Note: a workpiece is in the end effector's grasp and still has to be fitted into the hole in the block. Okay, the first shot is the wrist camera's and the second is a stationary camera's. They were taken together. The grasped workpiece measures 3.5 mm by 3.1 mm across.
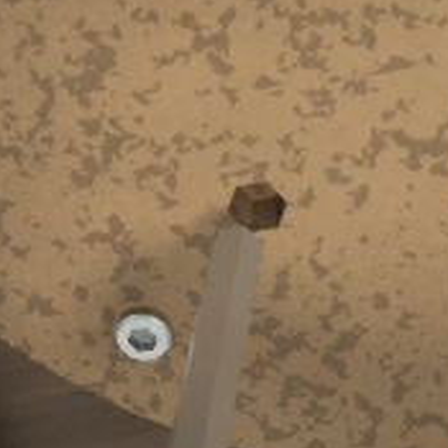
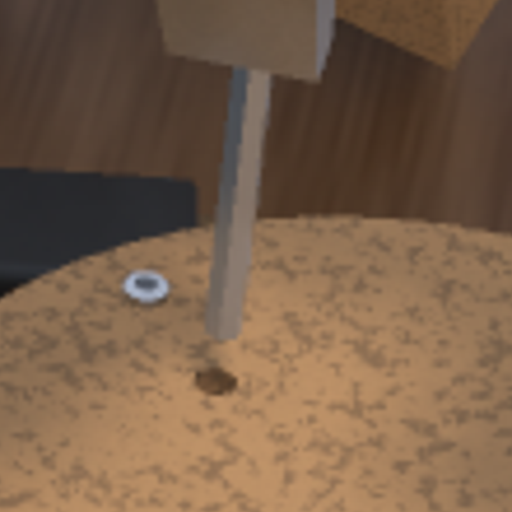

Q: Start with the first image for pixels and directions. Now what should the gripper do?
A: Move the workpiece 0.9 mm right. Then push it straight in.
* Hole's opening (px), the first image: [257, 207]
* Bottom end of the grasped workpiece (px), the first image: [236, 246]
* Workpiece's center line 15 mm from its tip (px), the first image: [210, 383]
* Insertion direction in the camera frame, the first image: [0.12, -0.58, 0.81]
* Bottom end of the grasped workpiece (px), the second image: [223, 331]
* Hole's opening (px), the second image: [215, 381]
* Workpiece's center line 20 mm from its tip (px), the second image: [245, 133]
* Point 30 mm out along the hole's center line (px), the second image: [249, 83]
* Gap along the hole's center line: 4.6 mm
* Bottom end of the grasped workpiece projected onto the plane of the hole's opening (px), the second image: [217, 375]
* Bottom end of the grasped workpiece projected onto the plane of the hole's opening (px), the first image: [243, 209]
